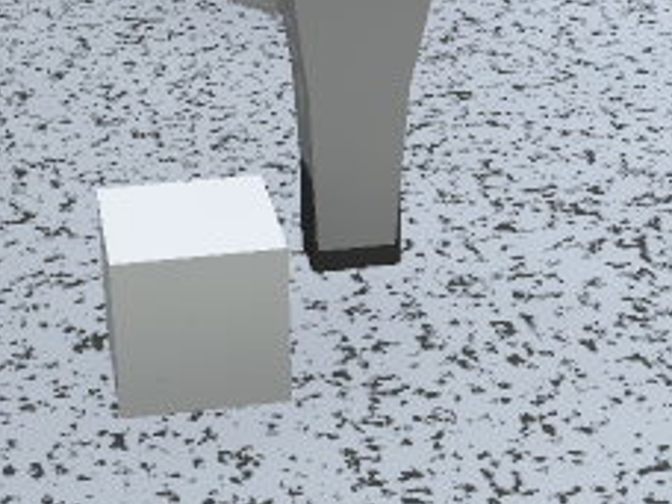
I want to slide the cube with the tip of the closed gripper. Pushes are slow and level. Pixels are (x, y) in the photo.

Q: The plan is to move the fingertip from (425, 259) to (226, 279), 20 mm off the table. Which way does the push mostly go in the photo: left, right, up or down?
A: left

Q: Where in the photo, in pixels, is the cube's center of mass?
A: (192, 293)

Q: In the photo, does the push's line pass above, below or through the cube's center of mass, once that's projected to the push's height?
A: Through it

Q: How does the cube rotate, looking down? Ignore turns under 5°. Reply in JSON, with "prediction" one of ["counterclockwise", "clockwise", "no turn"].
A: {"prediction": "no turn"}
